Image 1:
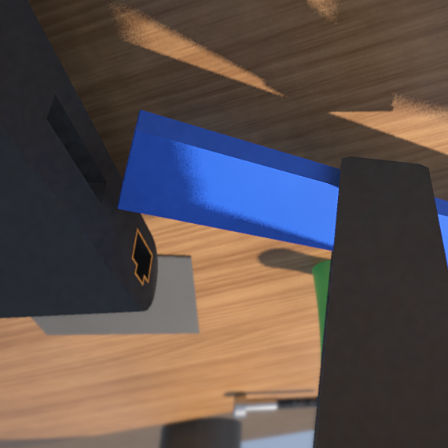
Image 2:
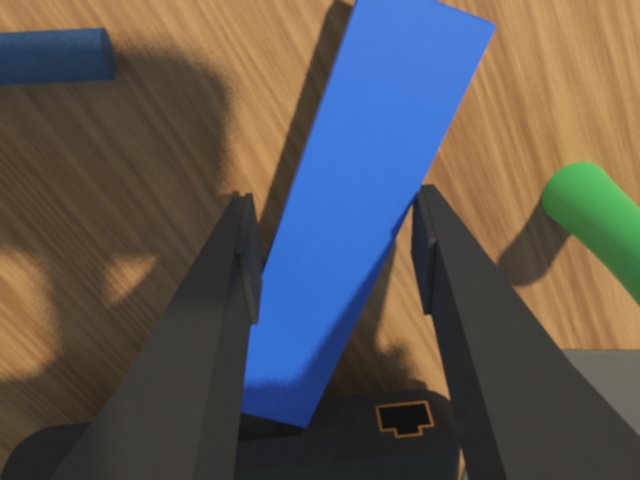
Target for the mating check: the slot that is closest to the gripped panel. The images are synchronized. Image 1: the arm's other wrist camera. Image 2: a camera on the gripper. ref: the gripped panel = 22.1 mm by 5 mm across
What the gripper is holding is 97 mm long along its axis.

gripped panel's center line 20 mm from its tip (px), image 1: [238, 189]
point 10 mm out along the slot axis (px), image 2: [250, 402]
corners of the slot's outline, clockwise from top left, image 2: [212, 427], [301, 418], [302, 435], [210, 444]

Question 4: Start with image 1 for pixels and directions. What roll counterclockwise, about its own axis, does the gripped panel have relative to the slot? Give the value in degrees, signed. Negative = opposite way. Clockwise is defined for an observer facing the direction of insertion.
-3
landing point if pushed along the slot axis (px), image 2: [266, 428]
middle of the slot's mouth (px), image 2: [256, 431]
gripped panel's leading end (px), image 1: [127, 162]
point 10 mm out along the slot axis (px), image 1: [143, 155]
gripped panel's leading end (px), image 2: [262, 409]
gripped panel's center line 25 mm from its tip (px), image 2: [294, 332]

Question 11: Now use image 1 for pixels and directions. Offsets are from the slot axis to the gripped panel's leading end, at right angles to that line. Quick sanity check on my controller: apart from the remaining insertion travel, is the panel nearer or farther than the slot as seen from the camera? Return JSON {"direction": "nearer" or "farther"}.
{"direction": "farther"}
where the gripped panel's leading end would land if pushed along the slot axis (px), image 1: [86, 162]
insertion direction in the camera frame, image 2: [0.08, 0.86, 0.51]

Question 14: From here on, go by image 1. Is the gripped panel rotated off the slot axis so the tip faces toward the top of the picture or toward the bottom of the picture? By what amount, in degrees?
15° up

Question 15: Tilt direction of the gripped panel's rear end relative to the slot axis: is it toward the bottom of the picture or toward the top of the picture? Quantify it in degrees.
15° down
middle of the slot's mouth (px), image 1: [80, 155]

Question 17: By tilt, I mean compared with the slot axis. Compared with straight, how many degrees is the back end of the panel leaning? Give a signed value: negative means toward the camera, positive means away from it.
+18°

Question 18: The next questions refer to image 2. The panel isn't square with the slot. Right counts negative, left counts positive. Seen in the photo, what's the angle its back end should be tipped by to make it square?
23°

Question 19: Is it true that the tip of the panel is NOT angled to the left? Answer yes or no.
no
